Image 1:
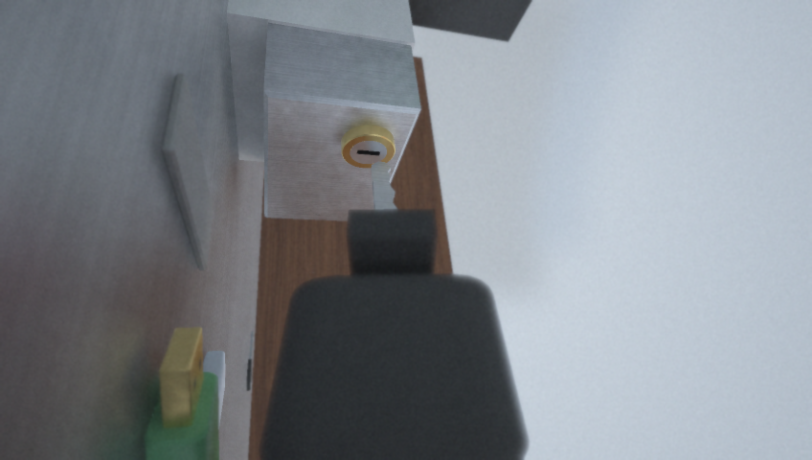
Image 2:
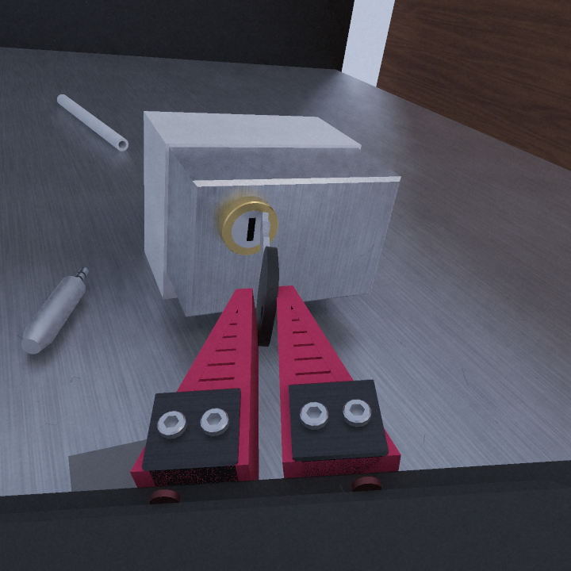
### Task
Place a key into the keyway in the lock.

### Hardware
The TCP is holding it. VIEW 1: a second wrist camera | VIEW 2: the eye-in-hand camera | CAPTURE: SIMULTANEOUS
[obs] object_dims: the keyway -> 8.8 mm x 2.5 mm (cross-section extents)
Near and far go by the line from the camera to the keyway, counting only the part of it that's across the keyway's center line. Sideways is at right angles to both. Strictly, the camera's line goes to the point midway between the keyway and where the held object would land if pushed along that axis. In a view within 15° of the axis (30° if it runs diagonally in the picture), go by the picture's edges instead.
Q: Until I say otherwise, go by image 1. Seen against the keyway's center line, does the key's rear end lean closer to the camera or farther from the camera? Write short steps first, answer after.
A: If it were straight, the key would be seen about 53° from end-on
It's seen about 33° from end-on
Its rear end leans 53 - 33 = 20° closer to the camera, so its leading end points farther from the camera
Answer: Closer
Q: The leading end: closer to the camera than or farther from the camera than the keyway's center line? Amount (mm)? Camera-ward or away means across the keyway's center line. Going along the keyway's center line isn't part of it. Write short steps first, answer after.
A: Image 1: leading end at (381, 163), keyway at (368, 152)
Image 2: leading end at (264, 217), keyway at (251, 229)
Let g be the gap along the axis, d the offset away from image 1's camera, and s the offset to the right in image 1
s ≈ 4.5 mm
In image 1 it looks 4.5 mm out along the axis: 0.79 g + 0.62 d - 0.01 s = 4.5
In image 2 it looks 6.1 mm across the axis (right is positive): 0.91 d + 0.41 s = 6.1
Solving: g = 2.1 mm, d = 4.7 mm
Answer: 4.7 mm farther
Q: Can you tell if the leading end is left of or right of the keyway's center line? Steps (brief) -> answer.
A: Leading end at (381, 163), keyway at (368, 152)
Gap along the axis ≈ 2.2 mm
Pushed straight in, it lands at (380, 159)
Its miss has a component of 11.8 px right
Scale that way ≈ 2.6 px/mm
Offset = 11.8 / 2.6 = 4.5 mm
Answer: Right
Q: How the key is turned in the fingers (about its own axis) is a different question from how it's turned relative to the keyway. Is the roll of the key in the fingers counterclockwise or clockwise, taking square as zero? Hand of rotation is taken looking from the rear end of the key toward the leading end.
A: Clockwise
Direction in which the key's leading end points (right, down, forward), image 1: [-0.10, -0.66, 0.74]
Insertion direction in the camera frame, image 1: [-0.10, -0.88, 0.47]
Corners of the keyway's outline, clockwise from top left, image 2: (248, 218), (255, 217), (253, 240), (246, 241)
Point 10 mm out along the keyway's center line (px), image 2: (261, 243)
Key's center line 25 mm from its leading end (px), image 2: (265, 258)
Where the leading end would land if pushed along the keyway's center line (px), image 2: (261, 214)
